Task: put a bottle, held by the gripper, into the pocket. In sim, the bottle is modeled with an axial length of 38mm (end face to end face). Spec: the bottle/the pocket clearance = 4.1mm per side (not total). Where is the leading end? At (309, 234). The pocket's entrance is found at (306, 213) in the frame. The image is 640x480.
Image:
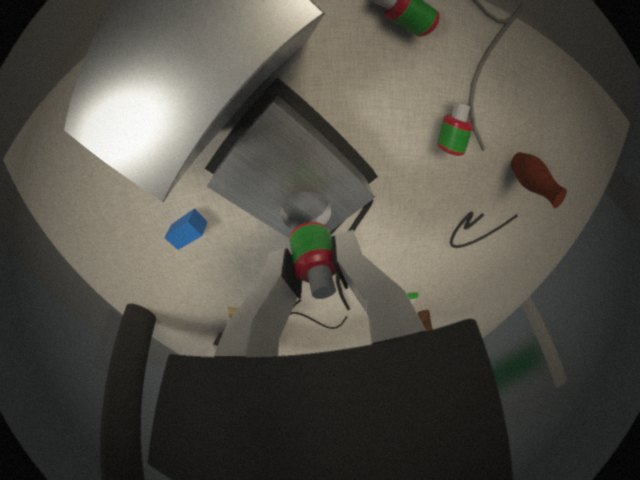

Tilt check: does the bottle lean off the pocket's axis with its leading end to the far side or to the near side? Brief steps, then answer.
If it were straight, the bottle would be seen about 43° from end-on
It's seen about 47° from end-on
Its back end leans 47 - 43 = 4° to the far side, so its leading end points to the near side
Final answer: near side
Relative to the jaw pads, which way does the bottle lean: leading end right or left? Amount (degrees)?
left, 9°
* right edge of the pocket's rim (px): (331, 211)
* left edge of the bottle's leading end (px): (292, 237)
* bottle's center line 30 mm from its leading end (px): (320, 278)
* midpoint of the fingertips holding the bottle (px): (315, 255)
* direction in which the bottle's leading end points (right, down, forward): [-0.21, -0.72, 0.66]
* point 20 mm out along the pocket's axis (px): (308, 235)
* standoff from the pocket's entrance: 17.5 mm
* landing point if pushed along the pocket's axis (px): (307, 215)
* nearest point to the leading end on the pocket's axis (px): (307, 232)
